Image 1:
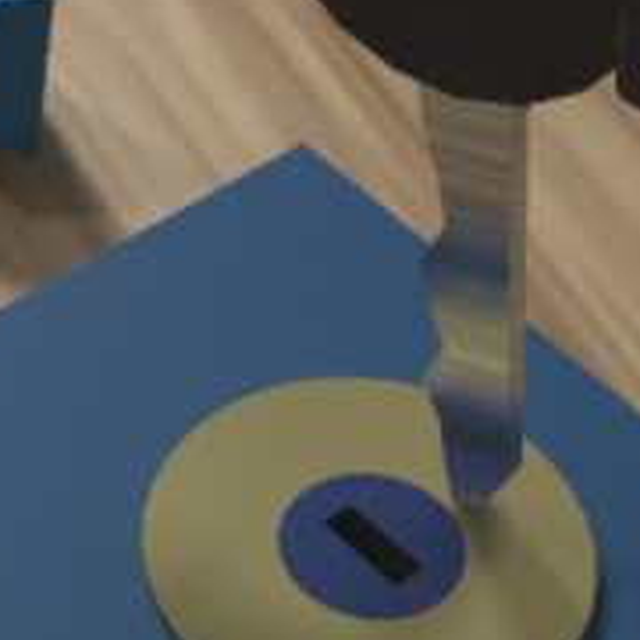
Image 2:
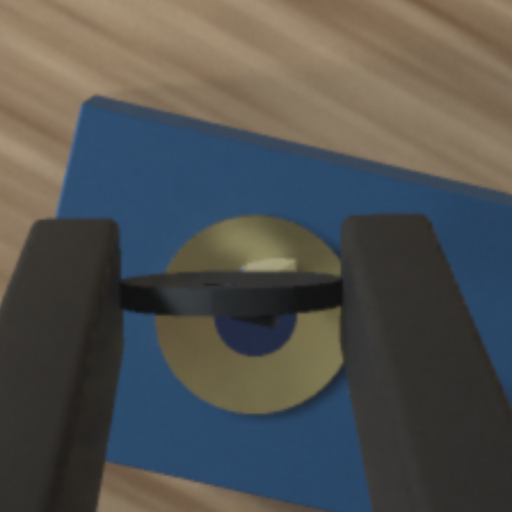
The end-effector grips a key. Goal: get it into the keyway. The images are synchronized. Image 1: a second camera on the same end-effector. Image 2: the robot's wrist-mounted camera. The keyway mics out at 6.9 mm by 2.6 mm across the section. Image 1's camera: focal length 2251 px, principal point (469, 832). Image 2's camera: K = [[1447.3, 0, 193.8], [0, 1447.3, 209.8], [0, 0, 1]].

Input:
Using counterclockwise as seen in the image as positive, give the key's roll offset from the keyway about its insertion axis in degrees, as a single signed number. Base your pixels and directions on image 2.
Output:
15
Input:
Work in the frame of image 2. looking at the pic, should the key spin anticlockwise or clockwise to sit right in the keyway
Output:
clockwise
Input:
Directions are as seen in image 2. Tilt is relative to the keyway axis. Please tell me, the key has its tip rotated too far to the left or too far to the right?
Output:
Too far to the right.
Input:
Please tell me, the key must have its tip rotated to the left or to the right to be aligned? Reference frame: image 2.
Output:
To the left.
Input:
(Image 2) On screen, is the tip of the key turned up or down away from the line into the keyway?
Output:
down
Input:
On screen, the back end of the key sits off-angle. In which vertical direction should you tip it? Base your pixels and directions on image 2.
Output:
Down
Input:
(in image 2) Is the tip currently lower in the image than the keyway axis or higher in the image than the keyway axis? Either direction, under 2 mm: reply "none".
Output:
higher
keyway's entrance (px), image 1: (372, 545)
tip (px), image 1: (472, 494)
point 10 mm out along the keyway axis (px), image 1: (390, 440)
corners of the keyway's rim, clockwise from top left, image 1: (321, 523), (350, 504), (423, 567), (395, 587)
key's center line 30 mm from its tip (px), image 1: (471, 78)
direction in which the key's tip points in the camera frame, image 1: [0.00, 0.68, 0.74]
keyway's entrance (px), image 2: (255, 315)
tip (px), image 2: (277, 265)
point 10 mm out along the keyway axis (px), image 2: (260, 328)
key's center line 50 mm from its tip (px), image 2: (220, 297)
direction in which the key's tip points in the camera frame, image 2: [0.18, -0.04, 0.98]
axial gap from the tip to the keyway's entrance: 0 mm
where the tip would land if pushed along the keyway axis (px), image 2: (276, 265)
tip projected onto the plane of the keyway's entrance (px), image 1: (471, 498)
